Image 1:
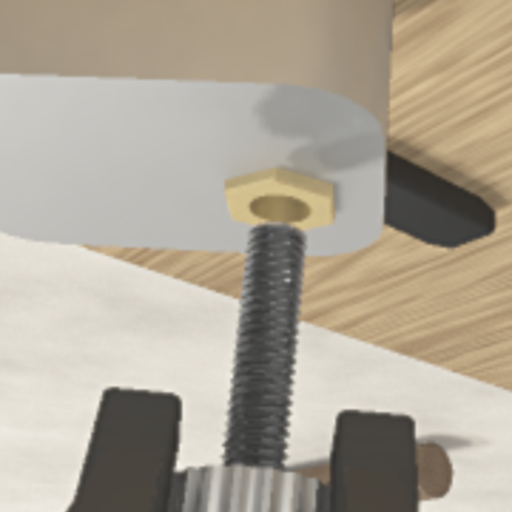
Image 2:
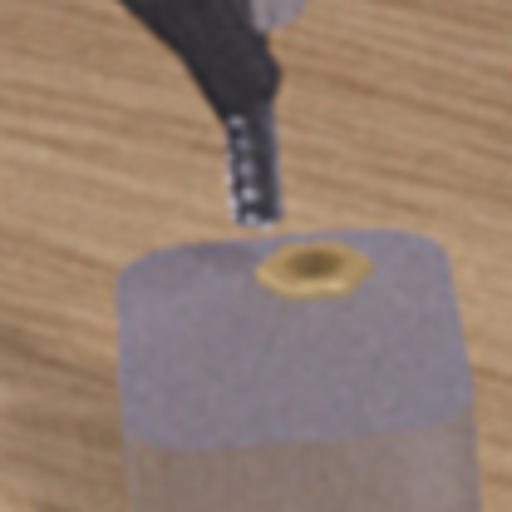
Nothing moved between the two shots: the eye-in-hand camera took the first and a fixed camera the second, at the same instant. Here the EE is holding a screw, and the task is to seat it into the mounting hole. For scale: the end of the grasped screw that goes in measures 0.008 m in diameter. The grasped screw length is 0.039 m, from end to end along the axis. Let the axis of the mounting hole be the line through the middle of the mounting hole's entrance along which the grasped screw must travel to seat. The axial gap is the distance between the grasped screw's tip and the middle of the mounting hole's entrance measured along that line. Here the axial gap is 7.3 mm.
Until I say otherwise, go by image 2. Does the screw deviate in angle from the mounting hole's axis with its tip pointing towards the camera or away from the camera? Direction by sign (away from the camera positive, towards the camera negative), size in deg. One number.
0

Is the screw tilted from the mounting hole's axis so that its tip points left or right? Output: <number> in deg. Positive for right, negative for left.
0

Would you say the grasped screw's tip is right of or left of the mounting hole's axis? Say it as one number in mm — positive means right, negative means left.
-7

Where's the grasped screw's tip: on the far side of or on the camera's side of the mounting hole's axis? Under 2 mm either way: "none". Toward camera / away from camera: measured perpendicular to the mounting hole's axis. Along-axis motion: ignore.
none
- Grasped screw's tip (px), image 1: (277, 234)
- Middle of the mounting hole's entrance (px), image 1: (280, 209)
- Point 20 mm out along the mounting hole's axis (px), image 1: (265, 345)
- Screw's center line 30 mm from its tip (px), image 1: (253, 467)
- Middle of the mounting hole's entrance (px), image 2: (313, 263)
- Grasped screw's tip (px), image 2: (258, 218)
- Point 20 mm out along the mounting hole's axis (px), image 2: (303, 135)
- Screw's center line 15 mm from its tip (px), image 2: (249, 121)
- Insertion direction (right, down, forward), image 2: [0.03, 0.84, 0.55]
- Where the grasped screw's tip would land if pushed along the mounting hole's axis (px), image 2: (262, 264)
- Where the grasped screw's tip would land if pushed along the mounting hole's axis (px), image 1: (283, 184)
